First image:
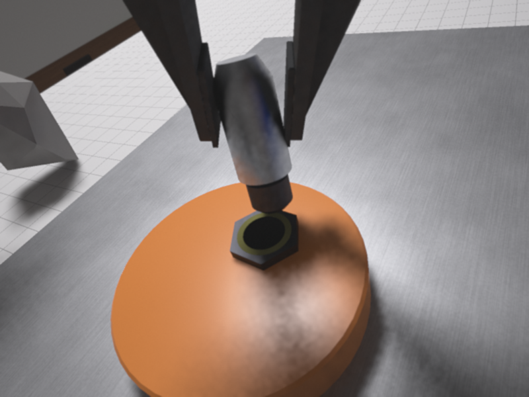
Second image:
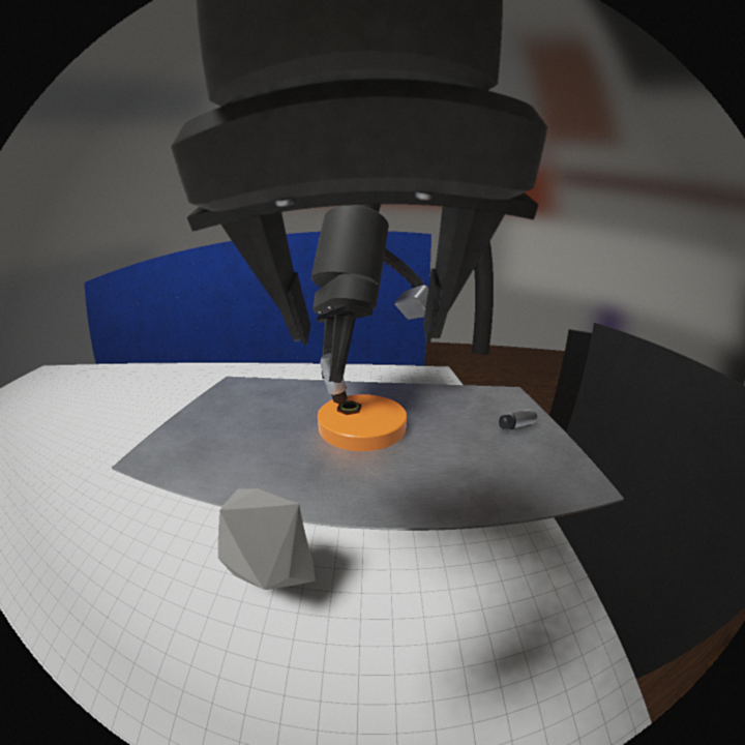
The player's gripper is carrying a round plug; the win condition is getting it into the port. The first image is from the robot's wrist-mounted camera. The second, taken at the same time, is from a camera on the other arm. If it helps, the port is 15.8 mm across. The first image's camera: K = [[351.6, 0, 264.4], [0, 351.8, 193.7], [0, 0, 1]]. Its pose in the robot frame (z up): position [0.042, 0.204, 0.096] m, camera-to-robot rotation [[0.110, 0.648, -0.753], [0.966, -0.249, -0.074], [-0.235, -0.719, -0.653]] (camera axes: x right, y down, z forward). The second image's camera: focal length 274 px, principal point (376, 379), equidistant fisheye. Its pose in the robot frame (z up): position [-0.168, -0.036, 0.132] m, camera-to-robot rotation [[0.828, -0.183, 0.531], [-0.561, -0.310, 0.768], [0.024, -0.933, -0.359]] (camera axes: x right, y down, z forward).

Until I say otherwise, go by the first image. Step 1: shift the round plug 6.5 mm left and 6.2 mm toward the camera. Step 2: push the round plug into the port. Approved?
Not yet. Tilt the round plug's rear end 3° left and 13° toward the camera, pivoting on its leading end. Then make that move, and push it straight in.
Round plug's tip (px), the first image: (273, 205)
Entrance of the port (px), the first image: (263, 232)
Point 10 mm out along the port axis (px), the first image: (256, 213)
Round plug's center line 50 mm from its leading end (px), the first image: (237, 65)
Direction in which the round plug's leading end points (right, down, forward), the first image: [0.23, 0.86, 0.46]
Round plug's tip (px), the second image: (340, 401)
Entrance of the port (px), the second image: (349, 406)
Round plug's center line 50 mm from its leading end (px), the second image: (328, 357)
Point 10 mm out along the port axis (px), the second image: (349, 397)
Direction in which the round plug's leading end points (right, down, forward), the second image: [0.19, 0.87, 0.45]
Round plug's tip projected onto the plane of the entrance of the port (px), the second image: (340, 405)
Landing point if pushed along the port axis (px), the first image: (276, 215)
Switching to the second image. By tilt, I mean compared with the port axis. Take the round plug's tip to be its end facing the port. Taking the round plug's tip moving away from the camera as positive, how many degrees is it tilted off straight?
5°
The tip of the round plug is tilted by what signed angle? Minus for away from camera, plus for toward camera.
-5°
